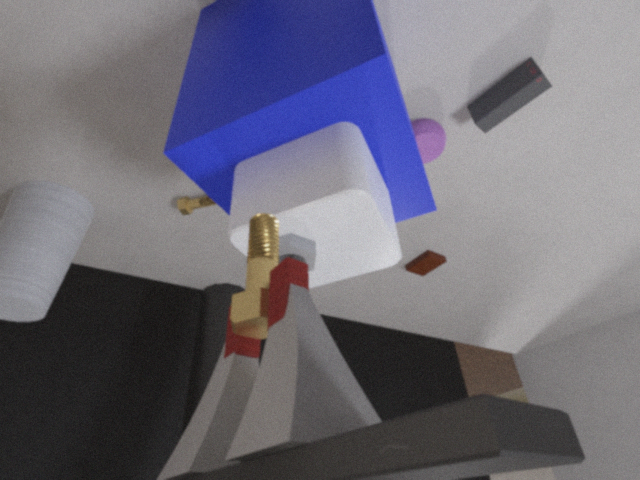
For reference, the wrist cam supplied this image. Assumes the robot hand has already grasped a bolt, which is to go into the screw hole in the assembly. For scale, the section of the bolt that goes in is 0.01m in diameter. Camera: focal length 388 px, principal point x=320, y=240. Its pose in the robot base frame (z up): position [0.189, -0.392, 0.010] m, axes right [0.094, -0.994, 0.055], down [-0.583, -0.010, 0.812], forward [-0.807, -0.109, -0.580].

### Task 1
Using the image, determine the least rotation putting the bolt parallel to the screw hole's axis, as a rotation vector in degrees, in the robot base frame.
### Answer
[0, 0, 0]
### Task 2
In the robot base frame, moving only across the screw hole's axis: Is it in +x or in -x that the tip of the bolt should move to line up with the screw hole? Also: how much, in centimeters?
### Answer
-x, 2.82 cm
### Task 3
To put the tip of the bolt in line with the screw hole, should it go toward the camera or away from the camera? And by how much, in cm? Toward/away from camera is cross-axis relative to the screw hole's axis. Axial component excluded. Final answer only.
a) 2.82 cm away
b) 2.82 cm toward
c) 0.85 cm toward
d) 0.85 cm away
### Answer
a
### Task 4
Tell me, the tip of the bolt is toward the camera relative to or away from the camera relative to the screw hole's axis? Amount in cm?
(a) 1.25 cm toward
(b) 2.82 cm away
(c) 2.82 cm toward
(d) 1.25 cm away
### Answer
c
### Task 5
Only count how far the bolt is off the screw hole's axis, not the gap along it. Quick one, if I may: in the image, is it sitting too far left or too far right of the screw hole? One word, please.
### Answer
left
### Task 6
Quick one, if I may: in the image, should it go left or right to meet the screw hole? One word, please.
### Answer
right
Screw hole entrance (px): x=290, y=262
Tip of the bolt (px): x=264, y=221
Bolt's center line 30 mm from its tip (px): x=261, y=304
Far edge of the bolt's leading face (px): x=264, y=230
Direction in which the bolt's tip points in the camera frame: [-0.06, -0.81, 0.58]
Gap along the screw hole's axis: 0.20 cm
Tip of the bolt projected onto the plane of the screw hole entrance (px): x=264, y=217
